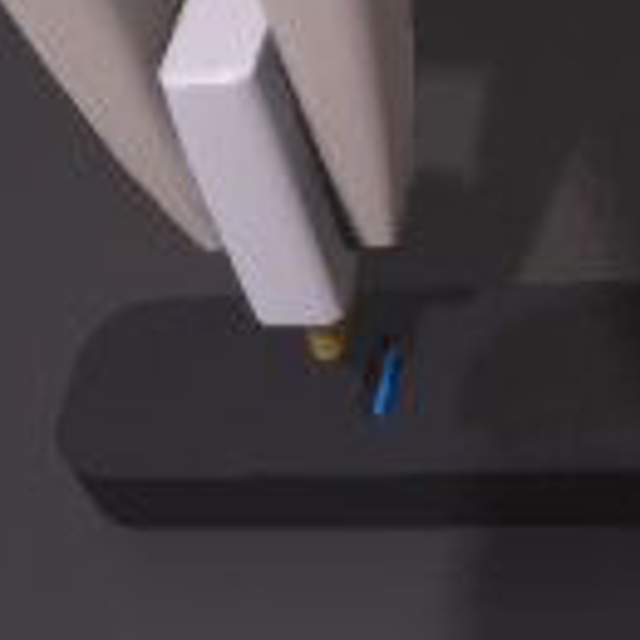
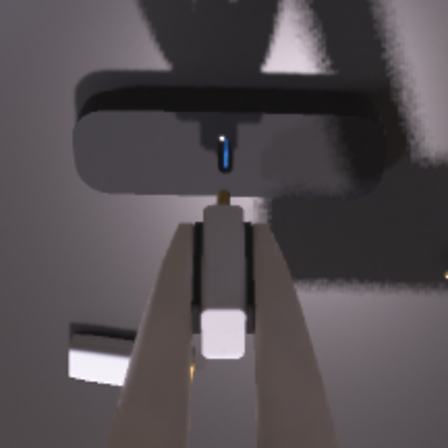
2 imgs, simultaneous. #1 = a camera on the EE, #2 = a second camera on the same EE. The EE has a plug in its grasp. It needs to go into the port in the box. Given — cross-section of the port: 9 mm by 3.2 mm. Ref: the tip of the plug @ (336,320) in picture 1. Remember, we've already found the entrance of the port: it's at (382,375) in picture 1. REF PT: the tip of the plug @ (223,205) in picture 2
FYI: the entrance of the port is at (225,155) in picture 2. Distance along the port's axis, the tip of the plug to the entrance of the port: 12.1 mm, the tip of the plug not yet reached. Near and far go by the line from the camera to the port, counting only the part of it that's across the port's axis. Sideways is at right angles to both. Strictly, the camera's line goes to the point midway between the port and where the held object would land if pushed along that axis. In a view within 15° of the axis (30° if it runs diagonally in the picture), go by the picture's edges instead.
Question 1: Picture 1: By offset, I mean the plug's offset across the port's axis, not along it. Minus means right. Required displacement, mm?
-1.7 mm
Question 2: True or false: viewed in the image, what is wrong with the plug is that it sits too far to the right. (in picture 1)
False
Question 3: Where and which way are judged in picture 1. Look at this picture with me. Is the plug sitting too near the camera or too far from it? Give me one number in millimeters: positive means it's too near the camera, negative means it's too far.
+3.2 mm
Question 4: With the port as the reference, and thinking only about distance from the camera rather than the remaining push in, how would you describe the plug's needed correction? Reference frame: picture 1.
Further from the camera
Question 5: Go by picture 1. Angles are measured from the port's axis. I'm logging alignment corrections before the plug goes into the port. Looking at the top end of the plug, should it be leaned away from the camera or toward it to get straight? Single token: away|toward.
away
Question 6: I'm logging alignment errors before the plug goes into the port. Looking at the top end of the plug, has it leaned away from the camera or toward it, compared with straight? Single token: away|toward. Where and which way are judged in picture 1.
toward
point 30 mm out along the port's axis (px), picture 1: (280,131)
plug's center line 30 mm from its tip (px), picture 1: (234,52)
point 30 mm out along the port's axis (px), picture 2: (218,252)
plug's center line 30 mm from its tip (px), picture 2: (223,322)
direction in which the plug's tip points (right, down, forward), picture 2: [0.01, -0.63, 0.78]
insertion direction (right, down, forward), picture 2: [0.05, -0.60, 0.80]
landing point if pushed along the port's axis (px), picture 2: (225,170)
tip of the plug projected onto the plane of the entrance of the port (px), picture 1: (376,409)
